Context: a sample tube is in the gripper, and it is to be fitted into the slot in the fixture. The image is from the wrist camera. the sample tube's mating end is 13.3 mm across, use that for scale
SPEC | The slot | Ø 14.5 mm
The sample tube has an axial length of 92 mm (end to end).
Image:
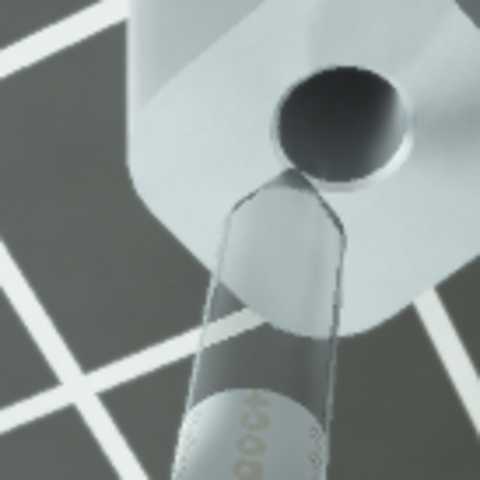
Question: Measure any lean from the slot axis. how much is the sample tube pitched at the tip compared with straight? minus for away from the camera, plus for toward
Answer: +3°

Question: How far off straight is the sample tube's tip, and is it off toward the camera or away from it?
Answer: 3°, toward the camera

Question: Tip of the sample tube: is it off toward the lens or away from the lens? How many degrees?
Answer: Toward the lens, 3°

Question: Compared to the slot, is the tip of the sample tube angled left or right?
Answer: Right.

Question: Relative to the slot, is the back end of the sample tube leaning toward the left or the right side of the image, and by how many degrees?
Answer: Toward the left side, 9 degrees

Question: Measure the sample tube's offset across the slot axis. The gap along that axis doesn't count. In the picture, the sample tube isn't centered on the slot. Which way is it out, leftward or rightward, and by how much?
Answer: Leftward, 6.7 mm

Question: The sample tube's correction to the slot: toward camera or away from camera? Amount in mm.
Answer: Toward camera, 1.8 mm.

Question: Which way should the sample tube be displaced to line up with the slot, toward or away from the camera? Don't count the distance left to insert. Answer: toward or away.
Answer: toward
